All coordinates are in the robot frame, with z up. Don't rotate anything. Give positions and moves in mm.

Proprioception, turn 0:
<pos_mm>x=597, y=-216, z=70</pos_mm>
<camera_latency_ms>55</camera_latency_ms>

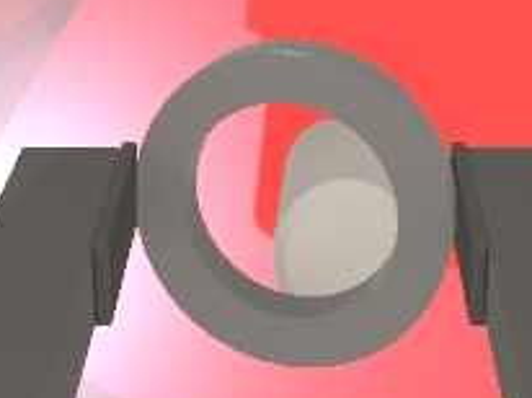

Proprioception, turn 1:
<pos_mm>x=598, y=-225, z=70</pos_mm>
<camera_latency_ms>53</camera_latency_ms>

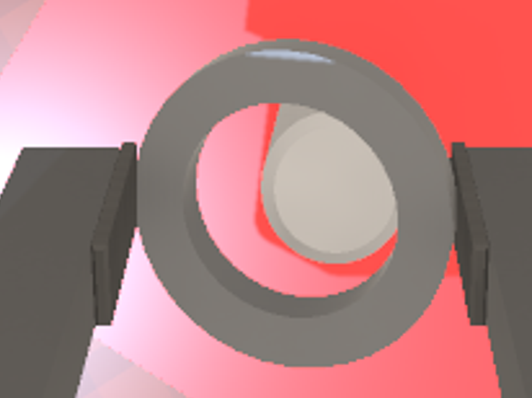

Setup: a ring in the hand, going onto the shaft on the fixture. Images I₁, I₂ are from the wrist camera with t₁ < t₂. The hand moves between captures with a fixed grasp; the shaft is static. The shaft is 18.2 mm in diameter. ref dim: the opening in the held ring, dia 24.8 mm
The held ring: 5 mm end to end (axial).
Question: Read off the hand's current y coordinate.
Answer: -225 mm

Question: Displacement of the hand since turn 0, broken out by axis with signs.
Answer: x=1, y=-9, z=0
